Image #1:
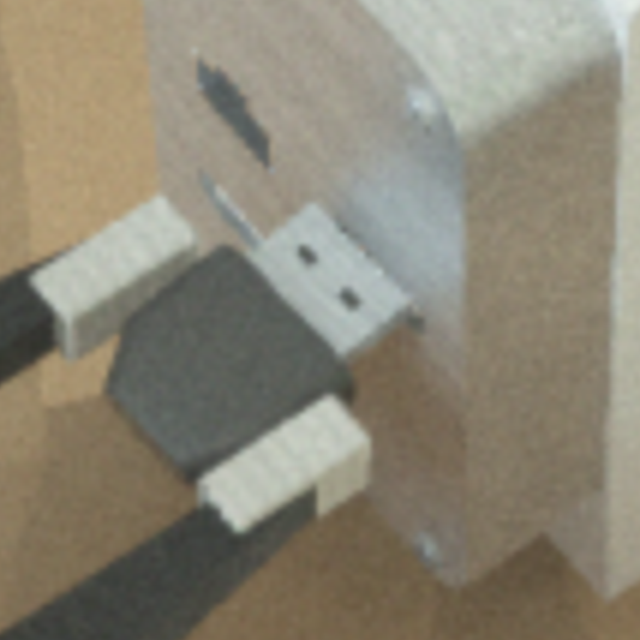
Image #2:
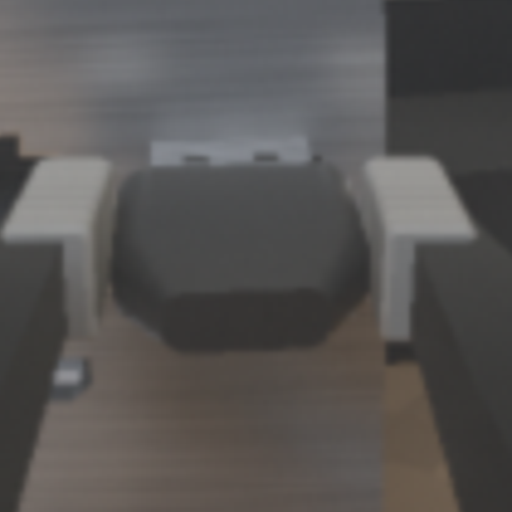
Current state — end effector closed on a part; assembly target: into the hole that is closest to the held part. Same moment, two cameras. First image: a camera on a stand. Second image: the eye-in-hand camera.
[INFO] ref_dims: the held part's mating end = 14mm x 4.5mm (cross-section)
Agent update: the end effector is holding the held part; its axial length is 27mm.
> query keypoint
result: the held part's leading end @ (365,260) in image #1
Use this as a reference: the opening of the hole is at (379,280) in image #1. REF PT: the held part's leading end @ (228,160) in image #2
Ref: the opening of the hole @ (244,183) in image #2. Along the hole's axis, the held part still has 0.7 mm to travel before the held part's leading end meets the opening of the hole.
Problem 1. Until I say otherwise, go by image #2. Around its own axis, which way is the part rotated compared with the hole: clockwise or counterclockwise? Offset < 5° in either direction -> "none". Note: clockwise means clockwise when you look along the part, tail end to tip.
none

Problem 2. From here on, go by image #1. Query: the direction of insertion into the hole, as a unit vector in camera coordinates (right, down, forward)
[0.82, -0.48, 0.32]

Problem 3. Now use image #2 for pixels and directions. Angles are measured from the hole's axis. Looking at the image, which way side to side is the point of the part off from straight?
Left

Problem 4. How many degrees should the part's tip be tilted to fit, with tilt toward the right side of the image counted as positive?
4°

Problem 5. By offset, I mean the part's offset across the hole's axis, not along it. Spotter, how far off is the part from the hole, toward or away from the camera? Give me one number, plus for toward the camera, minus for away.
+2.4 mm

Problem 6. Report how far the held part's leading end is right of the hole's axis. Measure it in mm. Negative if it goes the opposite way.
-1.5

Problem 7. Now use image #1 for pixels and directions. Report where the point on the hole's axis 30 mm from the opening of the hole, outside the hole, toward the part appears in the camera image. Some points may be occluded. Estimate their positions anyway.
(119,447)

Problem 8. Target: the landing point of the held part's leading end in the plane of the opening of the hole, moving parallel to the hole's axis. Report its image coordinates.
(370,256)

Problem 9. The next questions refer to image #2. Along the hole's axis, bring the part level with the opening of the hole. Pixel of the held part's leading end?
(228,158)

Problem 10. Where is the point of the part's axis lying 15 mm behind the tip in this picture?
(237,240)

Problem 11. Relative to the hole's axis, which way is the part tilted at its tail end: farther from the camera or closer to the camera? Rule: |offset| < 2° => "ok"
Farther

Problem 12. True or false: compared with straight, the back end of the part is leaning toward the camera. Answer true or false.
false

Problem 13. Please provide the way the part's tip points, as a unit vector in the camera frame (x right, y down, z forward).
[-0.06, -0.42, 0.90]
